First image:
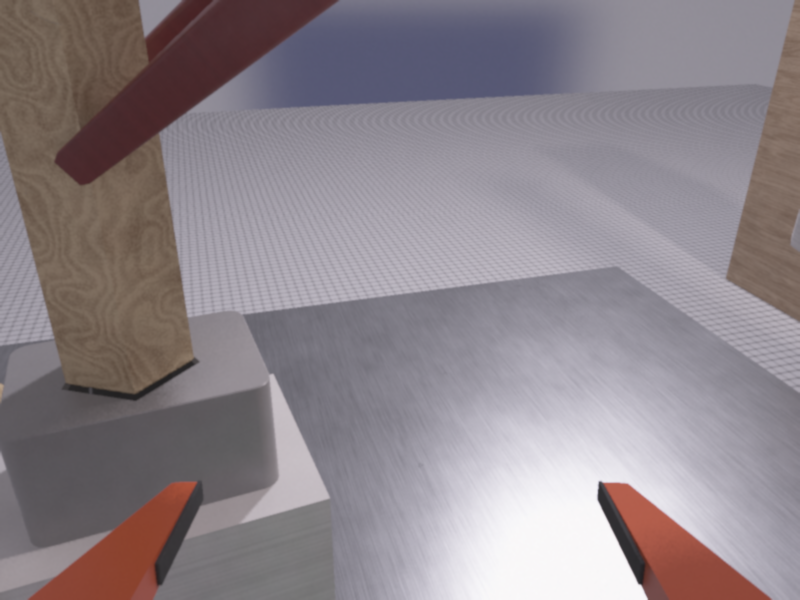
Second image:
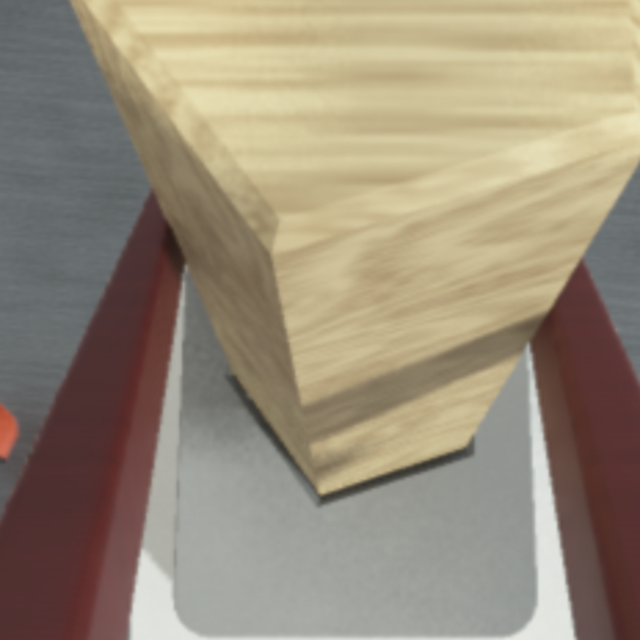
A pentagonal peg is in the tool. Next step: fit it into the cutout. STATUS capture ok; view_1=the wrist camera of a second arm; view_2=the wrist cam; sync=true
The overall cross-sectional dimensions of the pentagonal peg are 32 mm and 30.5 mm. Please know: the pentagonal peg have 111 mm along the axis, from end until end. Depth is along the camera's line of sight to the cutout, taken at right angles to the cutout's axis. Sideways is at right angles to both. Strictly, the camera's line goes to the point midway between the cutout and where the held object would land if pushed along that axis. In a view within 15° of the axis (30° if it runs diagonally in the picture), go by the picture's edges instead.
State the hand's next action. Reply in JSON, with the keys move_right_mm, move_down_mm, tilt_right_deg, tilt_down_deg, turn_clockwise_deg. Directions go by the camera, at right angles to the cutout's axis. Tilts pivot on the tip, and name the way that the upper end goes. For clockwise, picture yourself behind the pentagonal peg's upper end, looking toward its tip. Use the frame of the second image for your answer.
{"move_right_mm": 0.0, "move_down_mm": 0.0, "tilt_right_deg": 0, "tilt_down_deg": 0, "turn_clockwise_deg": 0}
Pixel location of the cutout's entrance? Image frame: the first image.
(131, 364)
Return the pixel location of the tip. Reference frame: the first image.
(131, 364)
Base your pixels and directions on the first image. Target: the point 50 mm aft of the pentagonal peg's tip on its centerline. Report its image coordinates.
(95, 186)
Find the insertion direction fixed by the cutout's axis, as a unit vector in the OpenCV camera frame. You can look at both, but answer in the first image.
[-0.01, 0.89, 0.45]
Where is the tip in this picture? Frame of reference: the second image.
(360, 373)
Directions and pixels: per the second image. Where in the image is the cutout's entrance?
(360, 373)
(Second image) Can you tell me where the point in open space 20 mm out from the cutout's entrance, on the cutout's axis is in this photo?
(361, 340)
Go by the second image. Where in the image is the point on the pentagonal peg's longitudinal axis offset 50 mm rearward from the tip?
(364, 271)
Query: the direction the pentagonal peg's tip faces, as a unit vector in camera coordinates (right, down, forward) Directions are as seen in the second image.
[0.00, 0.30, 0.95]
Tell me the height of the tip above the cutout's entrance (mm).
0.2 mm
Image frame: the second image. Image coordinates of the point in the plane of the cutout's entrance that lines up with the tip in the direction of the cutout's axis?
(360, 373)
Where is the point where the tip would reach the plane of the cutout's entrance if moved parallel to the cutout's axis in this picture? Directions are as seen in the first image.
(131, 364)
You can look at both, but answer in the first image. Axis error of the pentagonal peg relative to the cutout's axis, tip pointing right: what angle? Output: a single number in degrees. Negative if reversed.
0
